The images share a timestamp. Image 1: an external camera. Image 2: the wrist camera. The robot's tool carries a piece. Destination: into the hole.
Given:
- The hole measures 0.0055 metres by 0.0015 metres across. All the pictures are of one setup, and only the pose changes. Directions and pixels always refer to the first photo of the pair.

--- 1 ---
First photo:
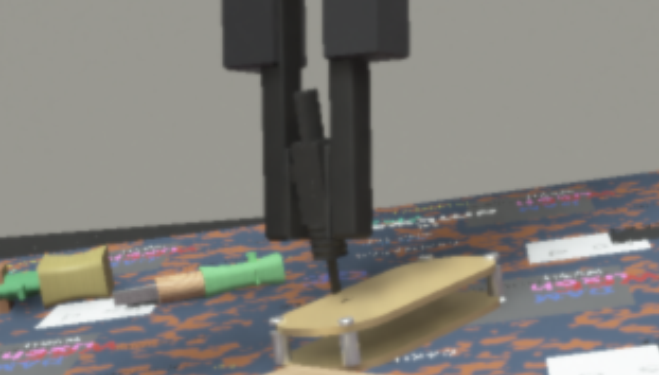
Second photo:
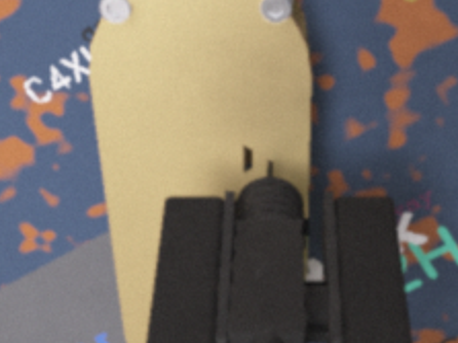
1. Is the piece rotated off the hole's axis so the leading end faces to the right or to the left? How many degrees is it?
0°
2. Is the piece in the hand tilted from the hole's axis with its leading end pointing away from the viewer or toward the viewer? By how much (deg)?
0°
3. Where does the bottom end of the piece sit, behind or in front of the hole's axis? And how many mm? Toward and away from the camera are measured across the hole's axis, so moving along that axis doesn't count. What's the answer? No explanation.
behind, 3.1 mm
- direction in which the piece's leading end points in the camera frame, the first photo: [0.14, 0.95, 0.27]
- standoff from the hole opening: 1.8 mm

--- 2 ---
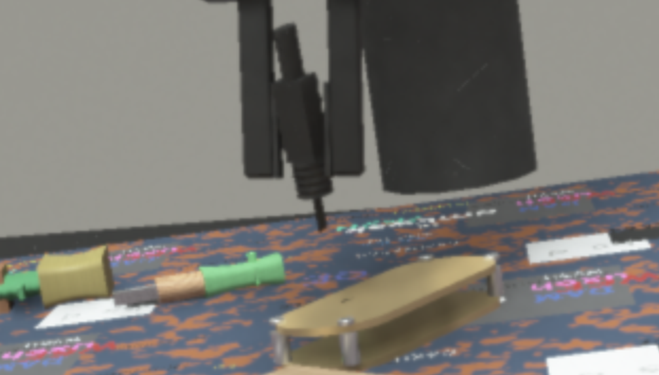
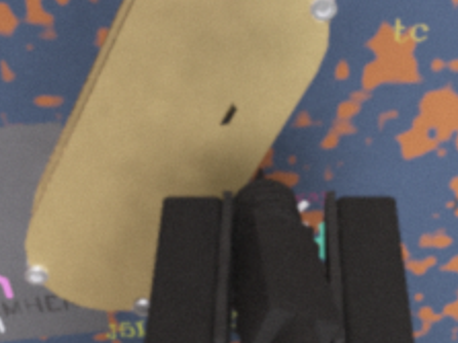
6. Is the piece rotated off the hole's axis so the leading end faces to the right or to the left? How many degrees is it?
right, 2°
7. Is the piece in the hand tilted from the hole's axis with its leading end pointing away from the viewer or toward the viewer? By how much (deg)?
away, 9°
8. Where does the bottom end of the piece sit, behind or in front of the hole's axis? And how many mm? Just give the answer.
in front, 0.2 mm
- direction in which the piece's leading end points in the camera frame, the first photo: [0.17, 0.90, 0.41]
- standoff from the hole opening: 21.3 mm

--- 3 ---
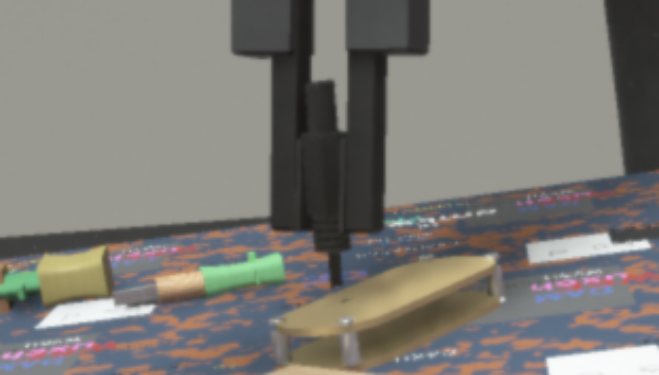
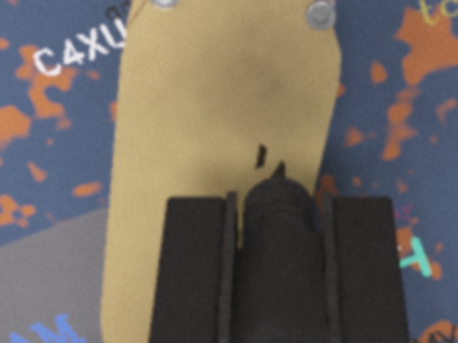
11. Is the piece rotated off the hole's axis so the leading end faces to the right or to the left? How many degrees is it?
left, 4°
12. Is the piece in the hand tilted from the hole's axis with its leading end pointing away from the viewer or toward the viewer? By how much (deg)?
away, 3°
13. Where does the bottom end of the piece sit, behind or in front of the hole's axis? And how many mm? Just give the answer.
behind, 1.1 mm
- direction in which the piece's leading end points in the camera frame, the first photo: [0.07, 0.94, 0.32]
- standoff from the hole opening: 4.2 mm

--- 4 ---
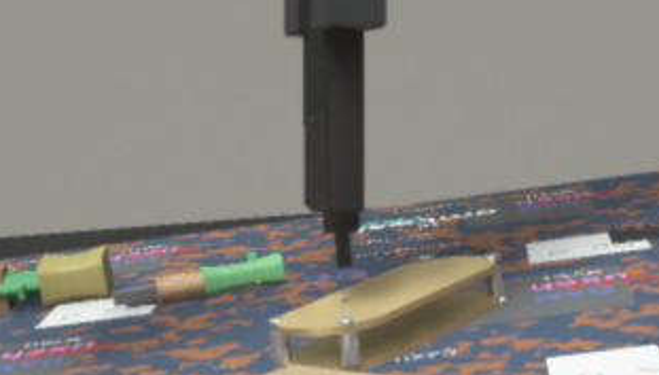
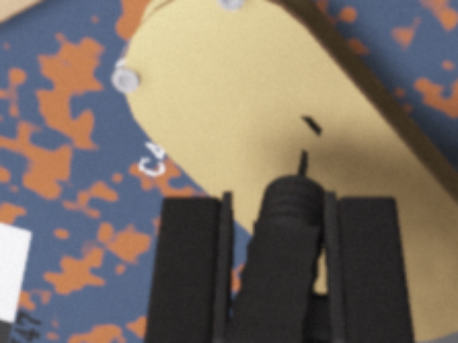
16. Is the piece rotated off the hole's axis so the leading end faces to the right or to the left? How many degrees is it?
left, 5°
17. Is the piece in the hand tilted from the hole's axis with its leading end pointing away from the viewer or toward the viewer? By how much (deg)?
away, 4°
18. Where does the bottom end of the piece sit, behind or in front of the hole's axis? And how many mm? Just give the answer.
in front, 0.8 mm
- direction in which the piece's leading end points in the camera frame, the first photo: [0.06, 0.94, 0.33]
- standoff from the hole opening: 9.8 mm

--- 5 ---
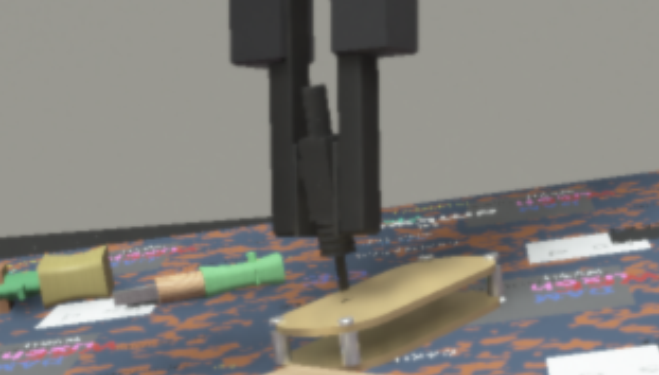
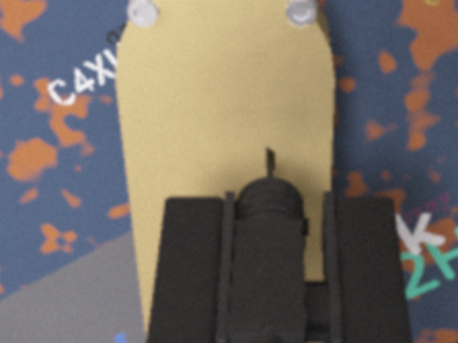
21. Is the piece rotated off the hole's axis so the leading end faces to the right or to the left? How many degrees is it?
0°
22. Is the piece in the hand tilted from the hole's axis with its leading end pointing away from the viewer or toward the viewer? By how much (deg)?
0°
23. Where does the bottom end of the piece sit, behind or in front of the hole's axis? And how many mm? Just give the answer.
0.0 mm
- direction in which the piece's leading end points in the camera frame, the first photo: [0.14, 0.95, 0.27]
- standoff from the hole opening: 2.9 mm
